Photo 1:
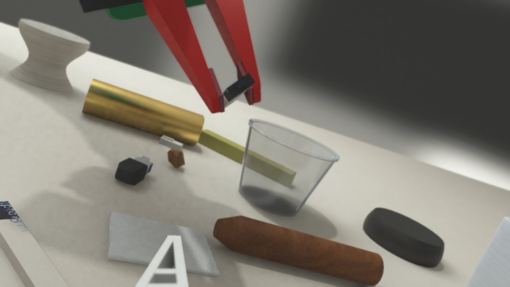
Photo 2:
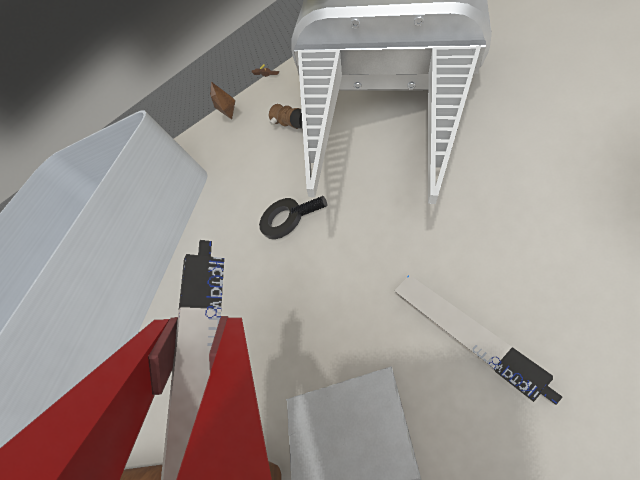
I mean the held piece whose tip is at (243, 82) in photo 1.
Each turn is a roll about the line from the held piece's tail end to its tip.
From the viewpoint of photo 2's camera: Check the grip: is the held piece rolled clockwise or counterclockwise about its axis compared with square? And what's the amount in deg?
21° clockwise
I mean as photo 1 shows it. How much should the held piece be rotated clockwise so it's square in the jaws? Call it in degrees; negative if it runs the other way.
+21
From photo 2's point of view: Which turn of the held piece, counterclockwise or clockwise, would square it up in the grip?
counterclockwise
